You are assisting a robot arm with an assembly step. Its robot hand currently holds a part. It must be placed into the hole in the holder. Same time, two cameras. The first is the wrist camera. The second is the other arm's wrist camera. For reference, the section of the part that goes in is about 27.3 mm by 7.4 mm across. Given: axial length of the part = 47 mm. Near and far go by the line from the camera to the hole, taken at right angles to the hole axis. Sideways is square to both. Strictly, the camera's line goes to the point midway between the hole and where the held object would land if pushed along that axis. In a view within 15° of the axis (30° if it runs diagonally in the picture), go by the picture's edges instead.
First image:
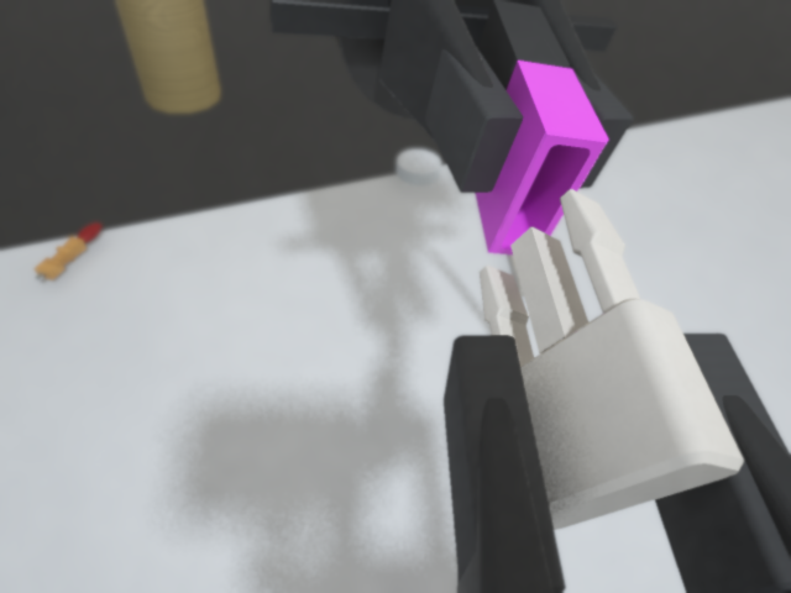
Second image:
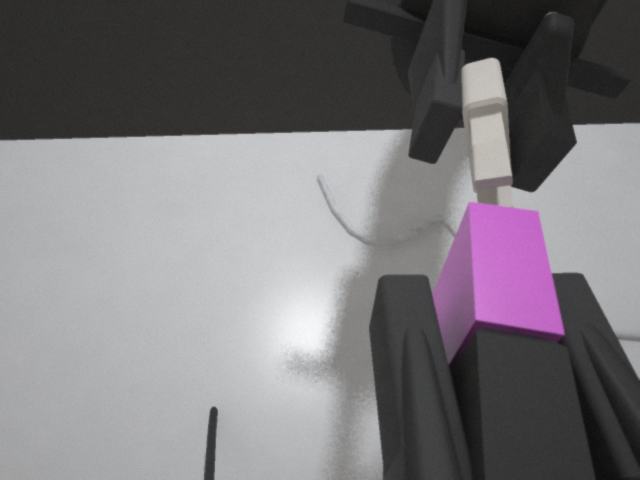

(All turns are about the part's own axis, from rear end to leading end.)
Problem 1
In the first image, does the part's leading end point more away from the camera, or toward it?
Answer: Away
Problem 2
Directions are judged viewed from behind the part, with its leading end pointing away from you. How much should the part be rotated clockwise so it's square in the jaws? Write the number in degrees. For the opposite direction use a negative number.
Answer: -31
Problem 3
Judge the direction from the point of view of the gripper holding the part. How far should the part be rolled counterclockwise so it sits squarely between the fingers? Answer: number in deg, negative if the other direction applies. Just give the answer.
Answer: 31
